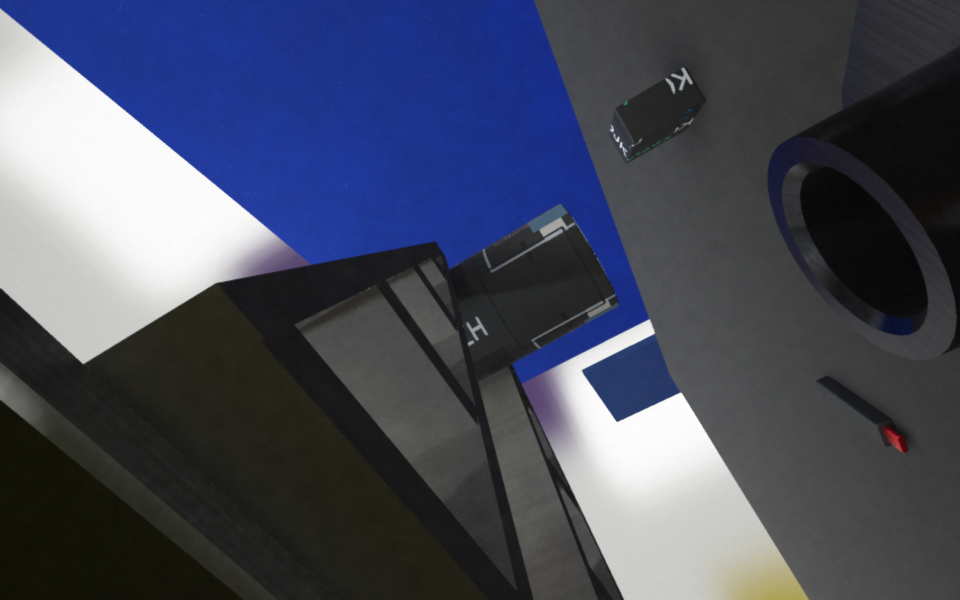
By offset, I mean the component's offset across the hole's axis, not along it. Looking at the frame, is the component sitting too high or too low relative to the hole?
Too high

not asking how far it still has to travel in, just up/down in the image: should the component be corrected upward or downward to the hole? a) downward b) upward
a

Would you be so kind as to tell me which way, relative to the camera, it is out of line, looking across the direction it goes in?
Away from the camera
